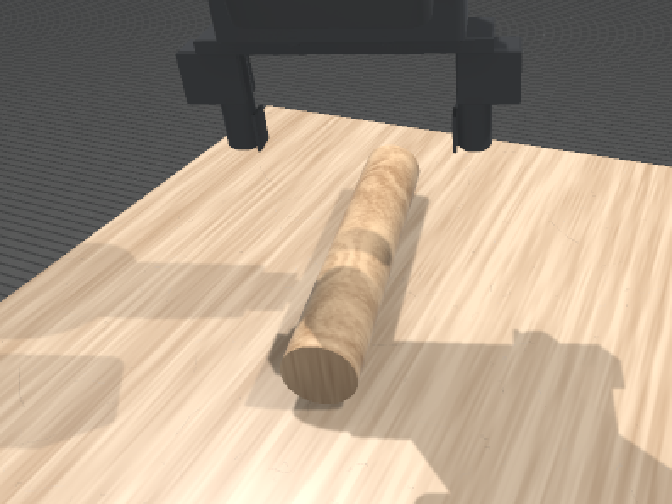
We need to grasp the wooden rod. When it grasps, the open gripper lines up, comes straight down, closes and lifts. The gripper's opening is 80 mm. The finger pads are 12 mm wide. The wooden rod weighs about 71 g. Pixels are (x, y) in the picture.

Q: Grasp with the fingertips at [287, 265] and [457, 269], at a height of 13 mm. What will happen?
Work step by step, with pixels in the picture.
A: Way in: clear.
The fingers overlap it by 18 mm from their tips.
Width at the pads: 30 mm
Once gripped, the pads press on it head-on.
Weight: about 71 g
Center of mass: [362, 252], 8 mm horizontally from the middle of where it's gripped
The pads can hold that.
Answer: It's held firmly, and lifts cleanly.
